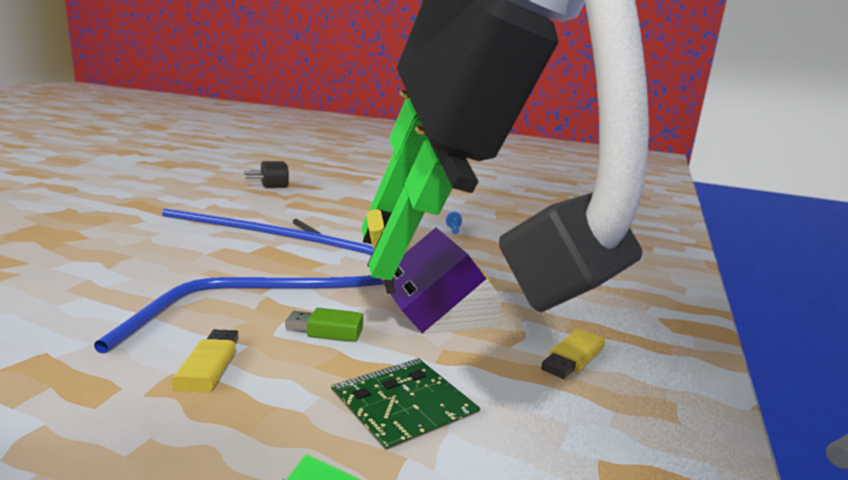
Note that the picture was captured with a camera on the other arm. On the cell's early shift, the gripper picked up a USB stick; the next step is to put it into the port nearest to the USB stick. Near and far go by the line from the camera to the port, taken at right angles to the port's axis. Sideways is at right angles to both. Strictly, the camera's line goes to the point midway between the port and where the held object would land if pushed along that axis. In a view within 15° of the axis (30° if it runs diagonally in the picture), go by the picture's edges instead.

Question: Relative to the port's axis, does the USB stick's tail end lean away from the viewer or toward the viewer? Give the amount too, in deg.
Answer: toward, 18°
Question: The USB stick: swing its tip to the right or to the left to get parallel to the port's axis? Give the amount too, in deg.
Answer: right, 20°
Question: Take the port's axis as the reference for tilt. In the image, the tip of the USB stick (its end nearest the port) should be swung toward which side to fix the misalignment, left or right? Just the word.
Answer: right
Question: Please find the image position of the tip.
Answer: x=389, y=285
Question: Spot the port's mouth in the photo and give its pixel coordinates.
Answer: x=409, y=287
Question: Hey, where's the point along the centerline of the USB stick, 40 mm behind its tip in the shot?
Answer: x=376, y=225
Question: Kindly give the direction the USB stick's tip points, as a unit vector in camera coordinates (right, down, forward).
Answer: [0.12, 0.76, 0.64]
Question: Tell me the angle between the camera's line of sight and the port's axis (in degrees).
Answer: 60°
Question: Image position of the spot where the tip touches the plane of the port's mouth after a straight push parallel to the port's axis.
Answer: x=399, y=296
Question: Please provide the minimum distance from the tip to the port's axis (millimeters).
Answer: 7.1 mm
